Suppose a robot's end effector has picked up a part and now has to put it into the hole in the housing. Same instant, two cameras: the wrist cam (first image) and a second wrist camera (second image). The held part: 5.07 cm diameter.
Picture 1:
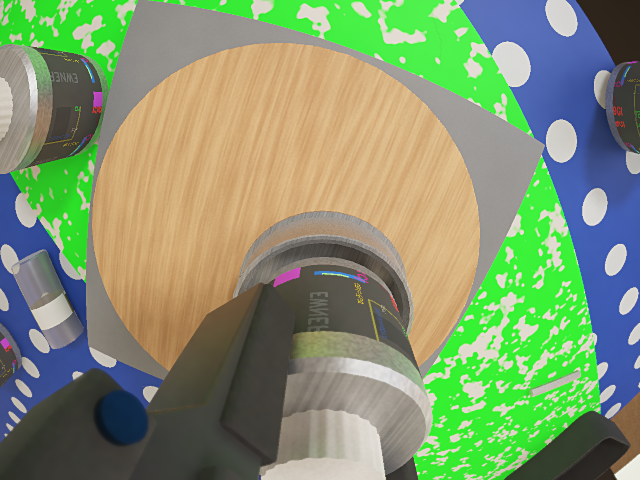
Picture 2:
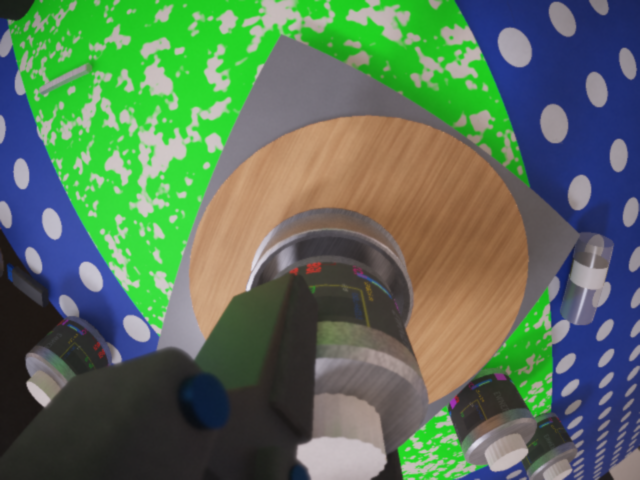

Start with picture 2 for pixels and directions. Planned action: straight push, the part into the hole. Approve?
Yes. It's lined up and straight, so guide it straight in.

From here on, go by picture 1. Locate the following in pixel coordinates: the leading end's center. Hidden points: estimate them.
(323, 321)

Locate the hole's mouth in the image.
(322, 322)

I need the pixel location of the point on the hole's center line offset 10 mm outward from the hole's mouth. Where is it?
(322, 339)

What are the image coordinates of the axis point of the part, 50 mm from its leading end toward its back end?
(323, 441)

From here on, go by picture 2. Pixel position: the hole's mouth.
(329, 310)

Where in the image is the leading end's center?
(327, 315)

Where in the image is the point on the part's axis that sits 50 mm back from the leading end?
(328, 423)

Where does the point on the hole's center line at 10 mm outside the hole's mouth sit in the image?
(329, 326)

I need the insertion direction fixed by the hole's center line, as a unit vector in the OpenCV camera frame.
[0.01, -0.34, 0.94]

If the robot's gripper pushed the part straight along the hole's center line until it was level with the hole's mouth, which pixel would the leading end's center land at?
(327, 313)

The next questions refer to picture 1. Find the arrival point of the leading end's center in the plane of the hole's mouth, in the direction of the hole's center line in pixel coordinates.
(323, 319)
